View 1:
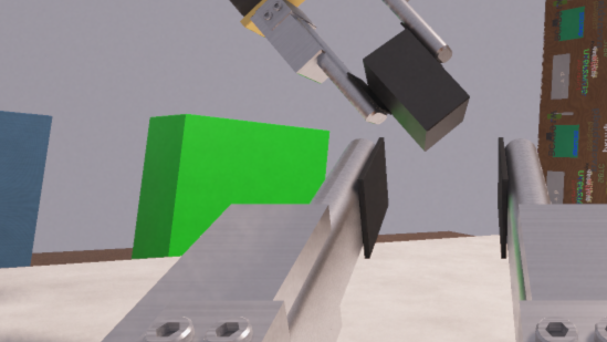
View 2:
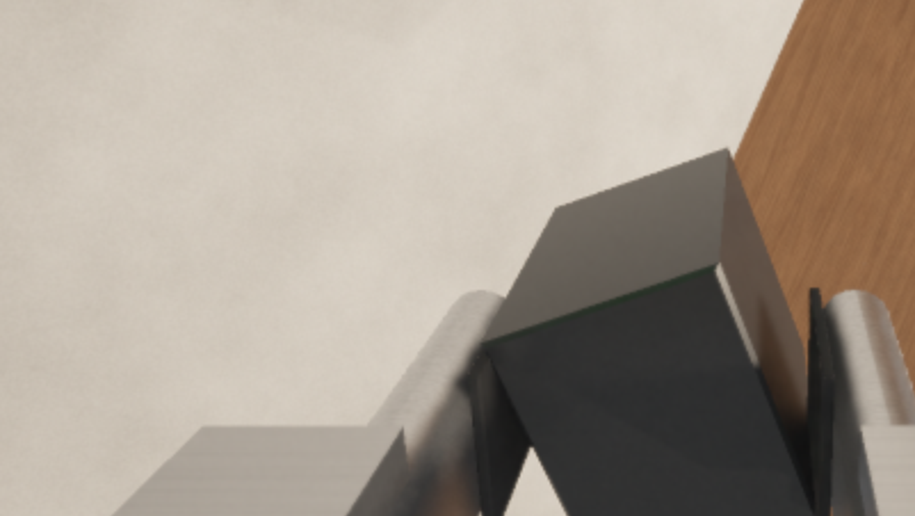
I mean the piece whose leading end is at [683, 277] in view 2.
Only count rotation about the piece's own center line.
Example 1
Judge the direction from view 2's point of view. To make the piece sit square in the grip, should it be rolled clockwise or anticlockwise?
Clockwise
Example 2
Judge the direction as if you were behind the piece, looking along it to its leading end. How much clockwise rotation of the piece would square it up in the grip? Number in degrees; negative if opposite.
20
